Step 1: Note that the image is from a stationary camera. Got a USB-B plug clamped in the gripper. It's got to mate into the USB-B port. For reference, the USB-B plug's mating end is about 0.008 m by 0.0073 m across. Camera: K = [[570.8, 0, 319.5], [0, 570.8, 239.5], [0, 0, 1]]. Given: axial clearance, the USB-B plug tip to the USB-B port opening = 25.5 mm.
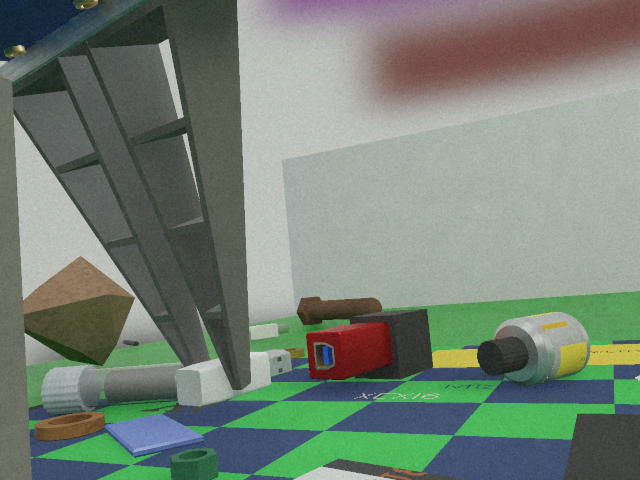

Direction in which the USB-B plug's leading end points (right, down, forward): [0.61, -0.02, 0.79]
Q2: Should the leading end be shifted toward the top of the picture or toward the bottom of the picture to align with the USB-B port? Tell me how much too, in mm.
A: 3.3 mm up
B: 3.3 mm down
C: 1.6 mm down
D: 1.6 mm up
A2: C
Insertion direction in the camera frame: [0.62, 0.01, 0.79]
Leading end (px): (283, 361)
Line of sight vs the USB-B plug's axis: 43°
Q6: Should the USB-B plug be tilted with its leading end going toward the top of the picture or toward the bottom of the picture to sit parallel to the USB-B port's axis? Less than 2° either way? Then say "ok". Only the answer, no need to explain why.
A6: ok
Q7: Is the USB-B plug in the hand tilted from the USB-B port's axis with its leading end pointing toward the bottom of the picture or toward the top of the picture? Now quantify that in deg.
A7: 1° up
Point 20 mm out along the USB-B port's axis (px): (288, 365)
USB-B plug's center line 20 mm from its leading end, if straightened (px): (238, 372)
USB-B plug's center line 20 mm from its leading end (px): (239, 373)
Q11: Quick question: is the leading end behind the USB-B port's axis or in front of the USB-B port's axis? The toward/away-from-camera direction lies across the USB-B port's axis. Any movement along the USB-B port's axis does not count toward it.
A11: In front
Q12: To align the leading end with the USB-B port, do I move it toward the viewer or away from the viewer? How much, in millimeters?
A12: 3.2 mm away
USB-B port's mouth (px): (324, 356)
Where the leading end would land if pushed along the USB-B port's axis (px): (330, 350)
